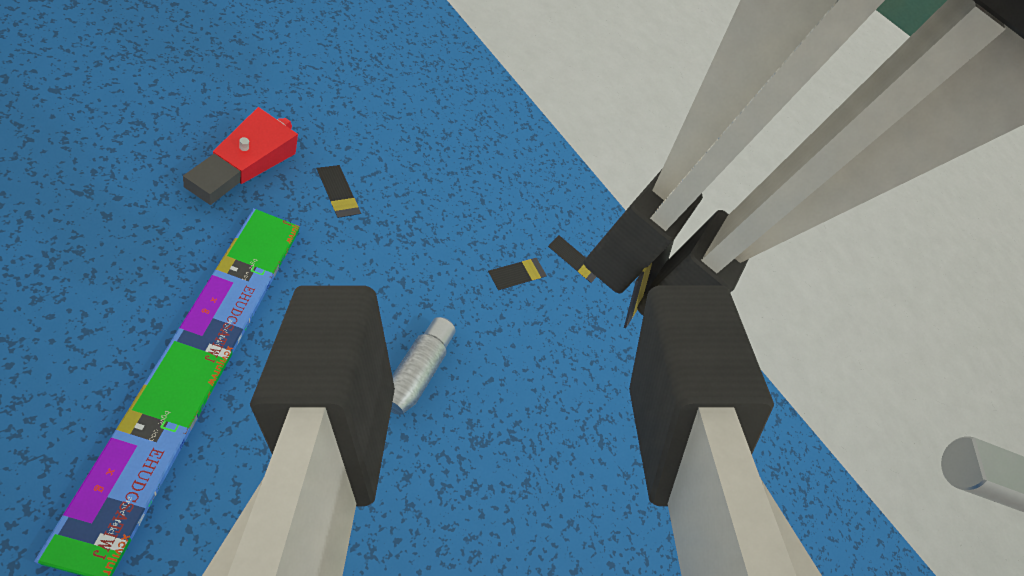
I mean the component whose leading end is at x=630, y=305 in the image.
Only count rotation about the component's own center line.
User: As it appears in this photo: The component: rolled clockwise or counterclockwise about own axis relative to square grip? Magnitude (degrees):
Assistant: 24 degrees counterclockwise
